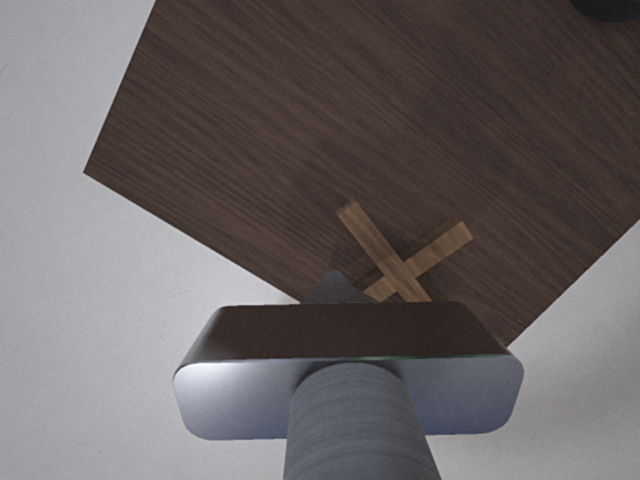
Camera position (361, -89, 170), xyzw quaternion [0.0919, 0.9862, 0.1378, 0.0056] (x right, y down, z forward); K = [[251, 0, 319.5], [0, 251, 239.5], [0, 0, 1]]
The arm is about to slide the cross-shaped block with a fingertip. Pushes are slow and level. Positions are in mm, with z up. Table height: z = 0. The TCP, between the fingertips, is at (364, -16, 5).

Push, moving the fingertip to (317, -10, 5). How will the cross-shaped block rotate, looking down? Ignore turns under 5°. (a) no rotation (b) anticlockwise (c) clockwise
a

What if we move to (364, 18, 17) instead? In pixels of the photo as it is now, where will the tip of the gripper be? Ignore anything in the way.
(341, 325)

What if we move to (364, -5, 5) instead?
(334, 289)

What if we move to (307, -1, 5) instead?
(412, 279)
